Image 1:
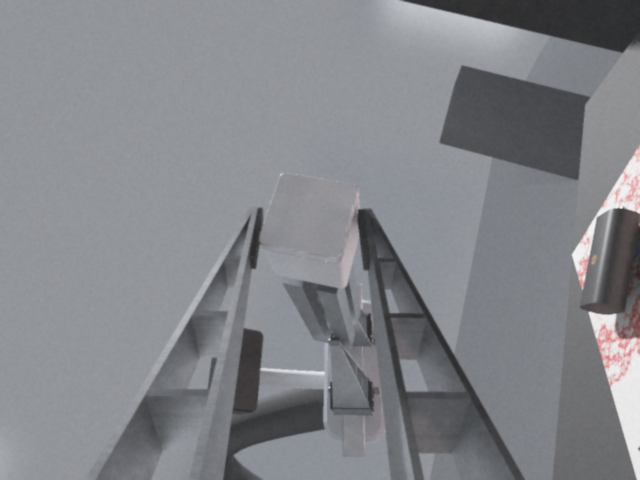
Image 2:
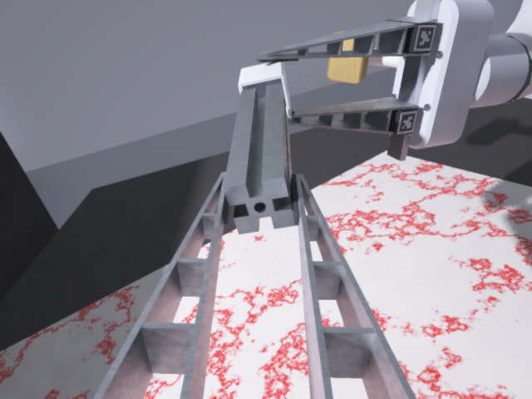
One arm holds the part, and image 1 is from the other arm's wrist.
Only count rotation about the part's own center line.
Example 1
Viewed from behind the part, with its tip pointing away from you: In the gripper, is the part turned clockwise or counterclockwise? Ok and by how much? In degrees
14° counterclockwise
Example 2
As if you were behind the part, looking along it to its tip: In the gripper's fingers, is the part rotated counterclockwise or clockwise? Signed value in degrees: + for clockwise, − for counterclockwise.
-14
